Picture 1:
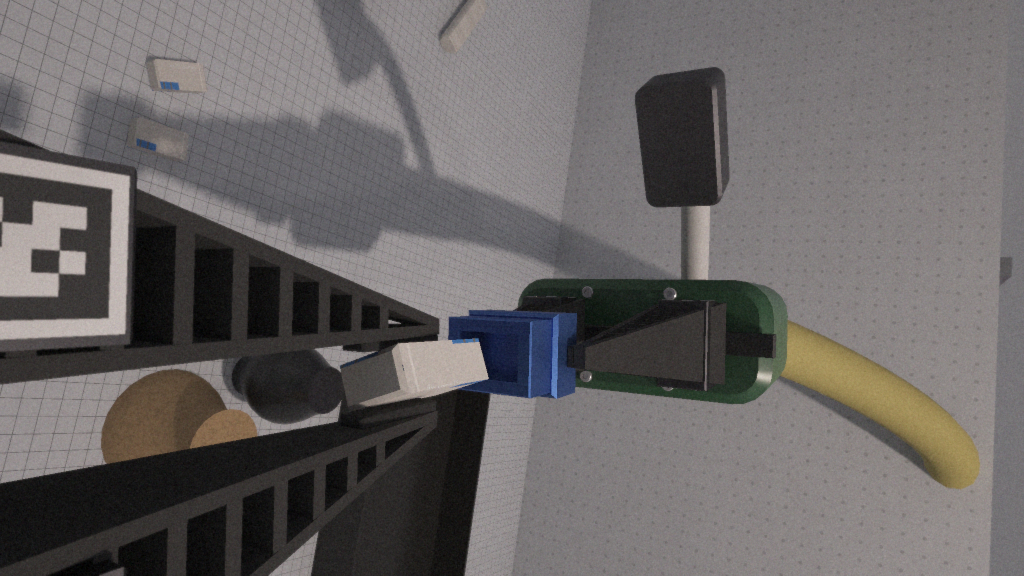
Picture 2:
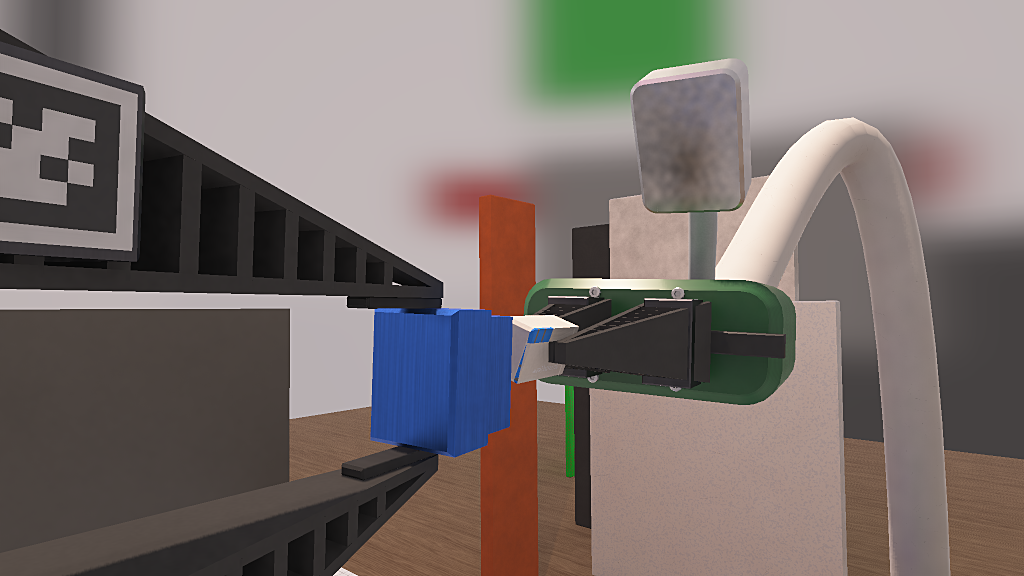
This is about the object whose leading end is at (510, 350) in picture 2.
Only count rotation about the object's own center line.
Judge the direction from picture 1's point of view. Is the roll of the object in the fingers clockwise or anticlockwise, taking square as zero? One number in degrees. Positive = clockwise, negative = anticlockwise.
-20
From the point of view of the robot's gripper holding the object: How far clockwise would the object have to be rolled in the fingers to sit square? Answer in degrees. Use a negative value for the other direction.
20
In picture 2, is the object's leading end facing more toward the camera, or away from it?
toward
